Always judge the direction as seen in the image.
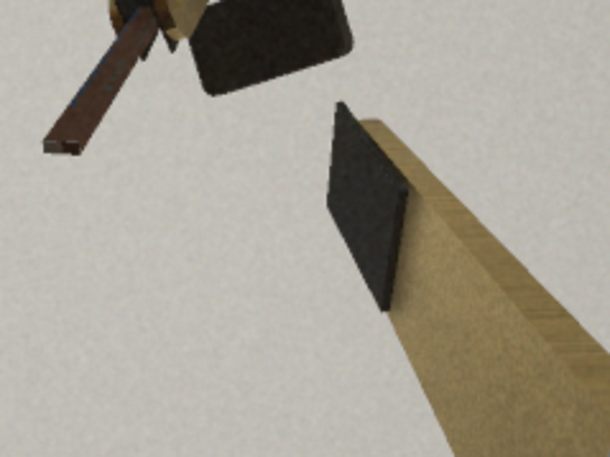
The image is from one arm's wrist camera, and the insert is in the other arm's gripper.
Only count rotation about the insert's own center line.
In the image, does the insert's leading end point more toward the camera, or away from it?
toward

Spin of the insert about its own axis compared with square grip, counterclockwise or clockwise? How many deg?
clockwise, 18.5 deg
